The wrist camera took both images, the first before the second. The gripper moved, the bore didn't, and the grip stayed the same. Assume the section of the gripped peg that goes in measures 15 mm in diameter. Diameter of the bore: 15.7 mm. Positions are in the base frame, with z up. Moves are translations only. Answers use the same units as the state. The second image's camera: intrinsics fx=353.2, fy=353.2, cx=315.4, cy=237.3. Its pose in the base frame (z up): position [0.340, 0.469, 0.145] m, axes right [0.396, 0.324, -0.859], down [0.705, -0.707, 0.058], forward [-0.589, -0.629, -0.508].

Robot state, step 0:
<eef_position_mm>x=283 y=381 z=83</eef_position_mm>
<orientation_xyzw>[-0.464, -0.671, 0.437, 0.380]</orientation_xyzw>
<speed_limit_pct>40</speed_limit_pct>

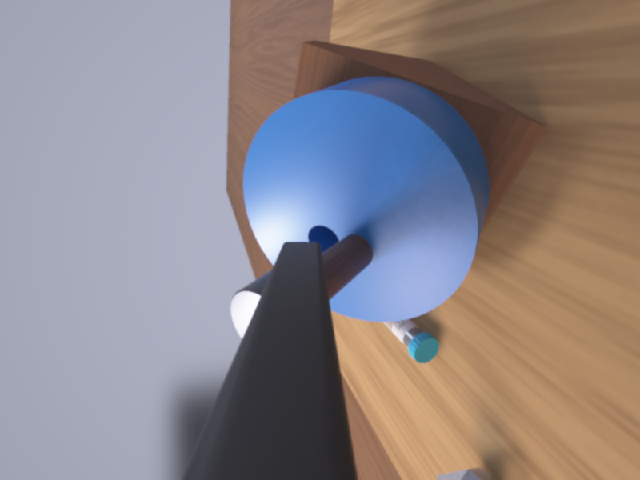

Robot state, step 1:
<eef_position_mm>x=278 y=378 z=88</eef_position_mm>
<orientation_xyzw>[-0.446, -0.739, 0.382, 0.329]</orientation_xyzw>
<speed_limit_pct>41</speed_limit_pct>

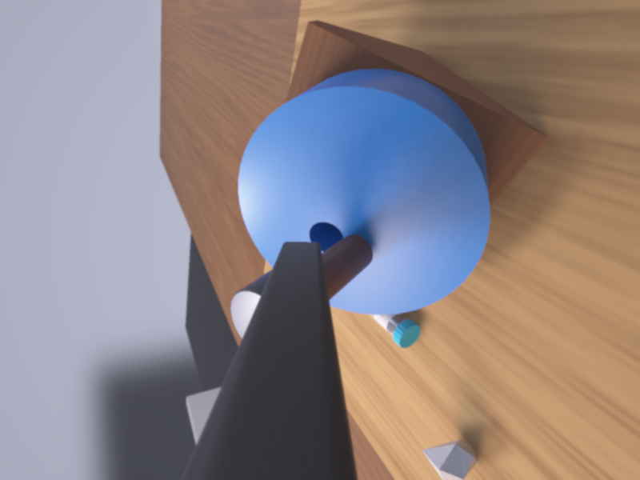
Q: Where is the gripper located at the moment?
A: x=278 y=378 z=88
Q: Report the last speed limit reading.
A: 41%
